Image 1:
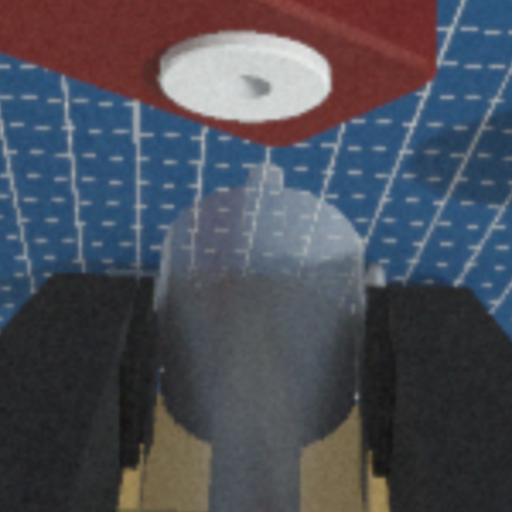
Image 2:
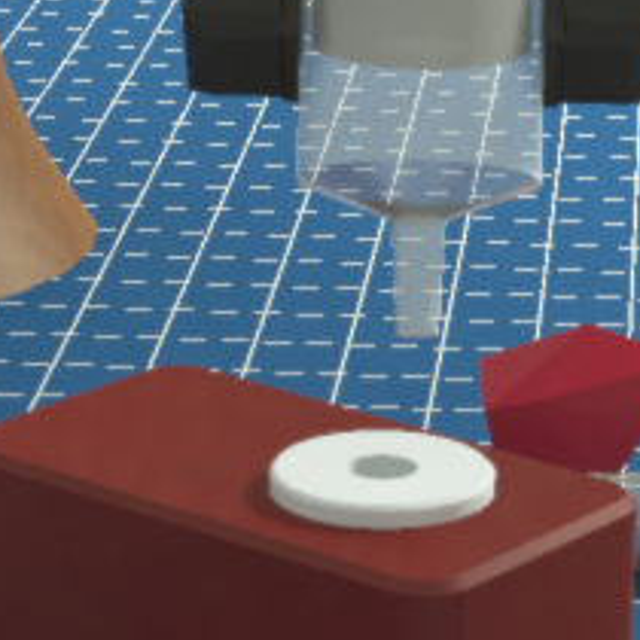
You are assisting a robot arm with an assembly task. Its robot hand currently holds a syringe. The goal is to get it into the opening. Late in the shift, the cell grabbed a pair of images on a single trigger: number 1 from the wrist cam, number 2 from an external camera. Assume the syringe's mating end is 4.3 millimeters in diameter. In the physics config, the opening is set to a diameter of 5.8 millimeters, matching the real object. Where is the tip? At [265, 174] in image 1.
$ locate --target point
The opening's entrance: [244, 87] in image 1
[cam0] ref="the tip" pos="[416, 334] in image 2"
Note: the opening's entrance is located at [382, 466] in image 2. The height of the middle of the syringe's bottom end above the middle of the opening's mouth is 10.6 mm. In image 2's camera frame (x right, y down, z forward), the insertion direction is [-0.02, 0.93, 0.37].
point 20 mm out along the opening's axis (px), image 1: [236, 266]
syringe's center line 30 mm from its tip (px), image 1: [257, 400]
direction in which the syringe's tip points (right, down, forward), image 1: [0.00, -0.70, 0.71]
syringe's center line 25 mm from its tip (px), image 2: [422, 23]
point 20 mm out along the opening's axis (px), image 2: [384, 225]
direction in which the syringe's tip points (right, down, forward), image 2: [-0.02, 1.00, -0.07]
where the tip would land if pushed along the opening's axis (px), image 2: [415, 459]
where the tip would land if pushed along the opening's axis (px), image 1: [269, 80]

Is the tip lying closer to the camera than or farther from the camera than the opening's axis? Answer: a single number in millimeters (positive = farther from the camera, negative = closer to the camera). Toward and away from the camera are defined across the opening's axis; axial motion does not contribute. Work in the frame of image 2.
2

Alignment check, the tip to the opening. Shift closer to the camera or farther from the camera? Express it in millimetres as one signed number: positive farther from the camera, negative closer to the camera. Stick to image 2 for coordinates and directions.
-2

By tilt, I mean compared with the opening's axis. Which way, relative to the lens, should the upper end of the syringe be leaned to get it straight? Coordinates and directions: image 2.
Toward the lens

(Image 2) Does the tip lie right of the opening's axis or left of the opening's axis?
right

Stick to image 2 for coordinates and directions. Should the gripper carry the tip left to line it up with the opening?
yes
